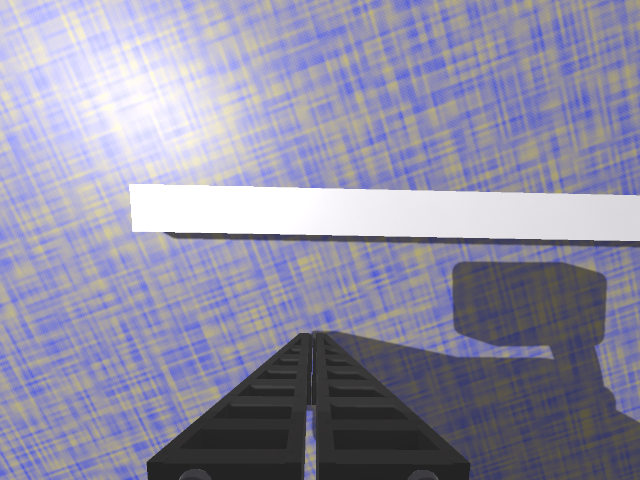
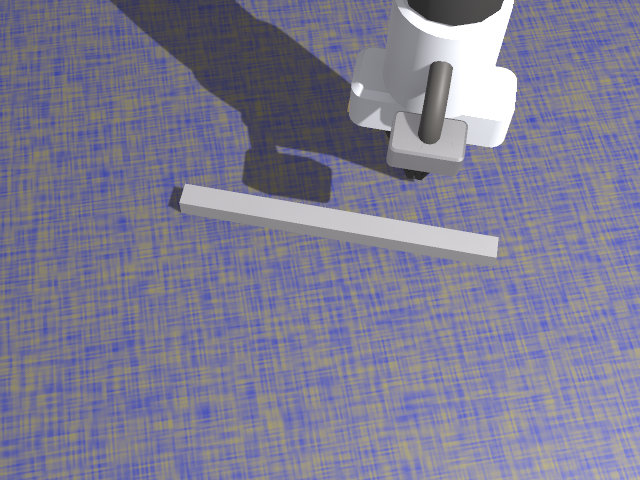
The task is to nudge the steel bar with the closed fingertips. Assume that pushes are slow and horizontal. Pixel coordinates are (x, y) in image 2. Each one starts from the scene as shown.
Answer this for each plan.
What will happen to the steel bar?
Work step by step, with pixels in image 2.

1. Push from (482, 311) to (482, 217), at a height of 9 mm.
Center of mass: (337, 224)
Looking along the push, its line passes 107 mm right of the center of mass.
Pushing on the right turns it counterclockwise.
Answer: It slides, and turns counterclockwise by about 15° (seen from above).

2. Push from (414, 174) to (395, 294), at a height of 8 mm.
Center of mass: (337, 224)
Looking along the push, its line passes 50 mm left of the center of mass.
Pushing on the left turns it clockwise.
Answer: It slides, and turns clockwise by about 30° (seen from above).
